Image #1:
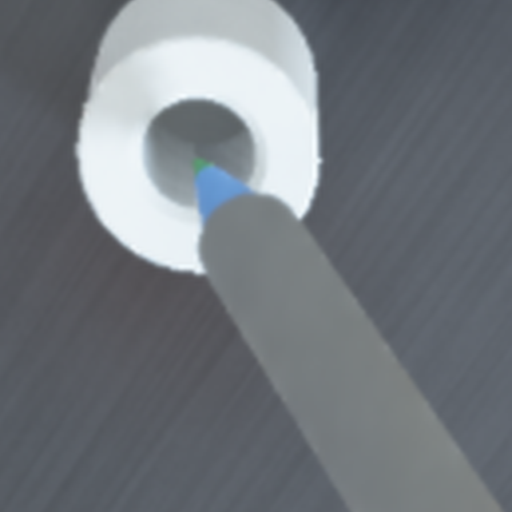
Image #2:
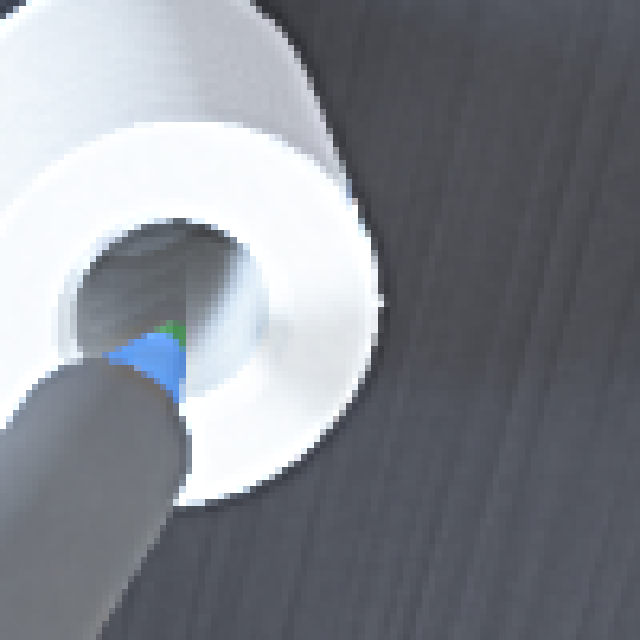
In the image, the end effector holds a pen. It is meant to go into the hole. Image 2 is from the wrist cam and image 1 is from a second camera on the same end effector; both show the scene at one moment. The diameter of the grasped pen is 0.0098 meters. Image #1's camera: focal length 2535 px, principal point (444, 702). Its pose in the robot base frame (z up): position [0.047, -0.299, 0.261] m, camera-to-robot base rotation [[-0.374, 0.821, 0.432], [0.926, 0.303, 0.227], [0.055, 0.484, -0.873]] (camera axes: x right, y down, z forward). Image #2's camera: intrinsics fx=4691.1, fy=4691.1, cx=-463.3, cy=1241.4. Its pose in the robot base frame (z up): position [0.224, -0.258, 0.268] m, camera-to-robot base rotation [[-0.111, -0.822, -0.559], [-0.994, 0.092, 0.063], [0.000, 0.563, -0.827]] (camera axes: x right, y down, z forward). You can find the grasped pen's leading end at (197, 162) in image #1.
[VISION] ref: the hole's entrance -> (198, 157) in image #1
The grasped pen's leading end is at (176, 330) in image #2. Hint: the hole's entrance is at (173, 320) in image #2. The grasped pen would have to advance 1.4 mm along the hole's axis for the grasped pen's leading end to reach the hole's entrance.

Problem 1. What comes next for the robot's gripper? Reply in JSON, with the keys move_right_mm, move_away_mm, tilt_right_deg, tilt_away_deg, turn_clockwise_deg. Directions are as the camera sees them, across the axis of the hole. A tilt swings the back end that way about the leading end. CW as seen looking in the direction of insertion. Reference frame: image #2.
{"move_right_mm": 0.0, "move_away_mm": 0.0, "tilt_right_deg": 19, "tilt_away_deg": 7, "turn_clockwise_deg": 0}
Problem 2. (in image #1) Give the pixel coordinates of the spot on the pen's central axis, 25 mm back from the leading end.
(279, 287)
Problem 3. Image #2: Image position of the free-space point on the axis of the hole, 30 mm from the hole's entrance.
(240, 560)
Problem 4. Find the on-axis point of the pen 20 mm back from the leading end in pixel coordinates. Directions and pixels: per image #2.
(83, 475)
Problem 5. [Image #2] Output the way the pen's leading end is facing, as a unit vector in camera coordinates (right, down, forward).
[0.35, -0.53, 0.78]
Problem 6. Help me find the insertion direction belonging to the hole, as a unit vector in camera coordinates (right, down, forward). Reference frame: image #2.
[0.00, -0.56, 0.83]
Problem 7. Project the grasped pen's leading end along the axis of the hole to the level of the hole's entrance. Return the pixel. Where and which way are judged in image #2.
(173, 319)
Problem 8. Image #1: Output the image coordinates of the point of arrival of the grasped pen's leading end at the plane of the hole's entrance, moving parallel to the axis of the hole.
(198, 158)
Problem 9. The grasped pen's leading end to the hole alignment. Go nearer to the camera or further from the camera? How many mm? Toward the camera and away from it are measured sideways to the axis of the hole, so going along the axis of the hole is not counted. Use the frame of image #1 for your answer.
0.0 mm
